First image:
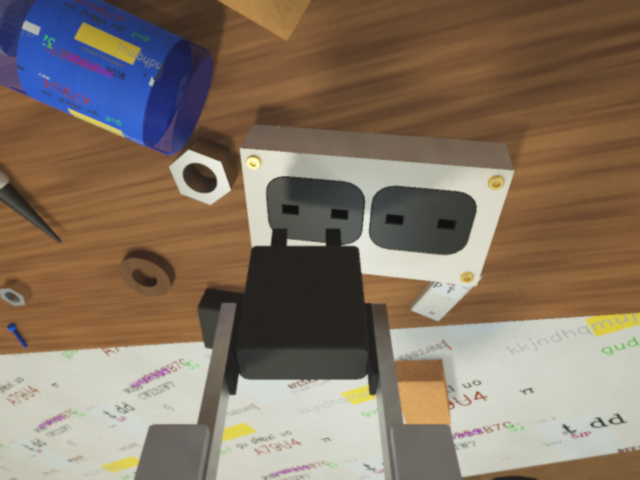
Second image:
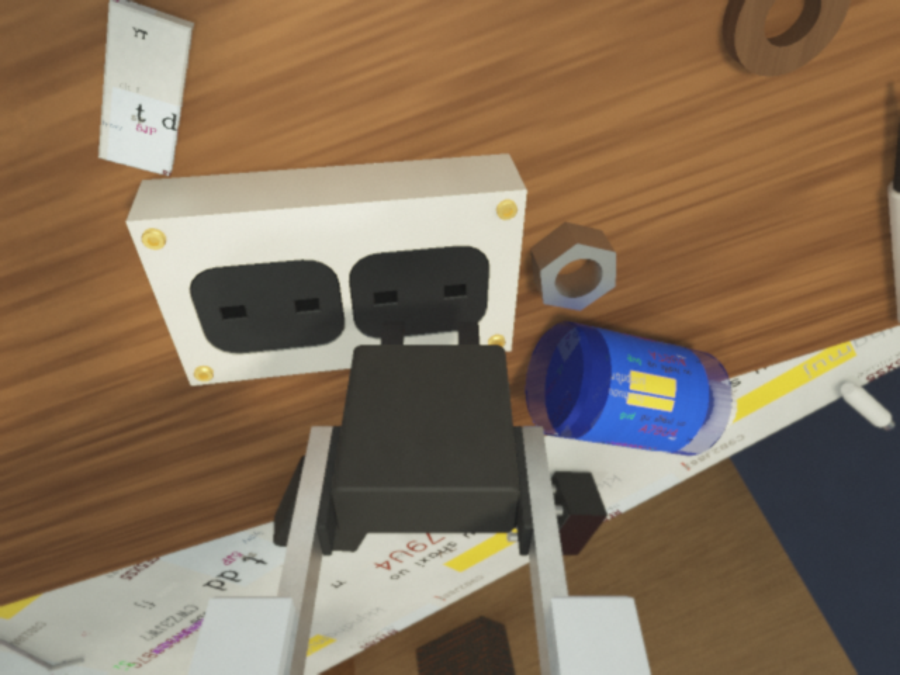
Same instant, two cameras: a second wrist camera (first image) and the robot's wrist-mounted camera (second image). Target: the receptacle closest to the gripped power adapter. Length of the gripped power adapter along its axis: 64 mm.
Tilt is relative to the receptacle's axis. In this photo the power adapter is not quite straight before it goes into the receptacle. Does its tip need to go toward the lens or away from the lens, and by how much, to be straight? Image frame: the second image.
Toward the lens, 2°
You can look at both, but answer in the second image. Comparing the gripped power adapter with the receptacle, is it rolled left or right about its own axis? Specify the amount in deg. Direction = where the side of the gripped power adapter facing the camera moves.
0 degrees
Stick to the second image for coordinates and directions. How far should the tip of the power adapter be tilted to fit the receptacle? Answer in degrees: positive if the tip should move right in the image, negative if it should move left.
-9°
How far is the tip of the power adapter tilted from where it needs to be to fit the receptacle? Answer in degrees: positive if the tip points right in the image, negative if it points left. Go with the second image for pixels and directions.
+9°
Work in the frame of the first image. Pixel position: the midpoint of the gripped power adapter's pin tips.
(306, 231)
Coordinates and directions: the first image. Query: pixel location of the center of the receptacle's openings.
(314, 212)
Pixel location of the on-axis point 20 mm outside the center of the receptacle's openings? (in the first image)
(306, 241)
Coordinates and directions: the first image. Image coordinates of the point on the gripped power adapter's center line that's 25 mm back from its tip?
(305, 274)
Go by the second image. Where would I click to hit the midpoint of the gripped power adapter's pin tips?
(431, 325)
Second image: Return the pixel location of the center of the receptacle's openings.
(420, 294)
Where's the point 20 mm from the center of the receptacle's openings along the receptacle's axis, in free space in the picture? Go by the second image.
(429, 337)
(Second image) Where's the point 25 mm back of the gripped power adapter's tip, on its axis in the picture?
(429, 385)
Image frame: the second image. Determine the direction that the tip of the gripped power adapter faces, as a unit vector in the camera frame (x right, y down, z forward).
[0.00, -0.66, 0.75]
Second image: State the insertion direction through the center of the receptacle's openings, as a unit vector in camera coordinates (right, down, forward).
[-0.16, -0.67, 0.72]
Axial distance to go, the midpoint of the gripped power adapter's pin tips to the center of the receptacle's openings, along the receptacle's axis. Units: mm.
14 mm
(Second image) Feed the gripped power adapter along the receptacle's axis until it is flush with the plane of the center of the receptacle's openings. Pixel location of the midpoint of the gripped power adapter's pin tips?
(424, 295)
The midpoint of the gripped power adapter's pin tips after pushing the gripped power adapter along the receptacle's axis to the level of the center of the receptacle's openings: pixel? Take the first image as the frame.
(312, 211)
